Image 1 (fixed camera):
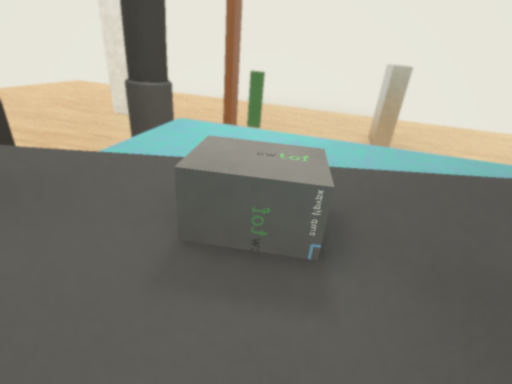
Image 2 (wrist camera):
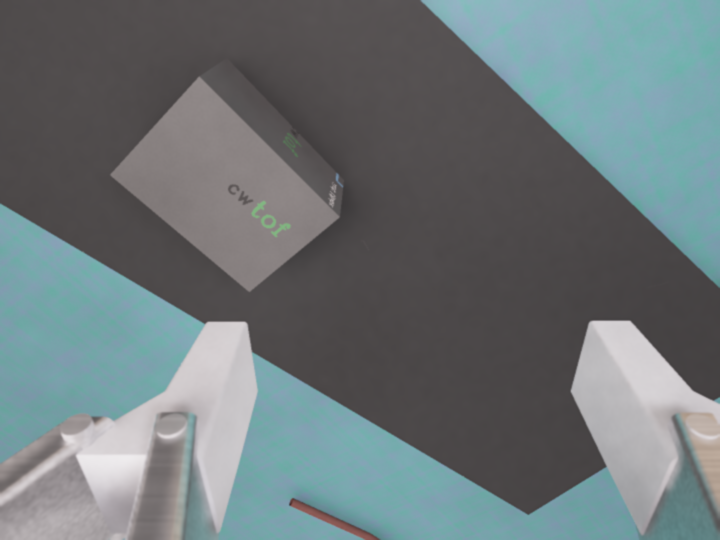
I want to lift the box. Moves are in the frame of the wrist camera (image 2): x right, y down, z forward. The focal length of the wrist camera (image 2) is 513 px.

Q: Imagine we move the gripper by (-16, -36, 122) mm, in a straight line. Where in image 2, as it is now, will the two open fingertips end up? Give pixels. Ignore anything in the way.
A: (273, 233) and (431, 233)

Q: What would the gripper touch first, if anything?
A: The box
